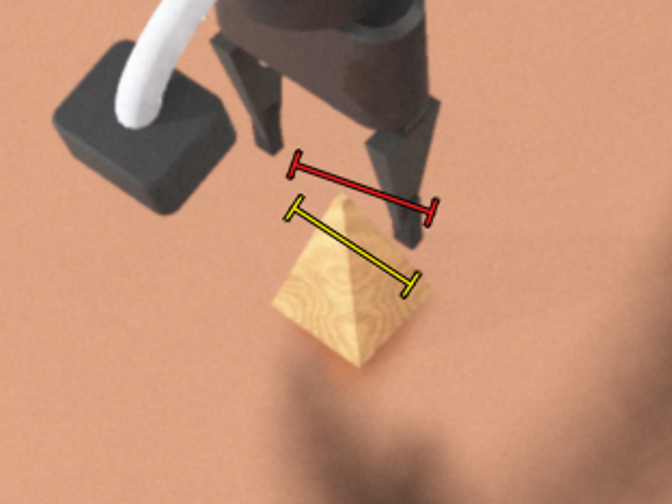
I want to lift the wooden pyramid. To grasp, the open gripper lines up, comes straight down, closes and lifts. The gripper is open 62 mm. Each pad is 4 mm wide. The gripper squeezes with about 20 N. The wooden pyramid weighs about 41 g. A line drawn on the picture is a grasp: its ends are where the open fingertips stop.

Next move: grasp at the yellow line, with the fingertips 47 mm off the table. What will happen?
It's held firmly, and lifts cleanly.
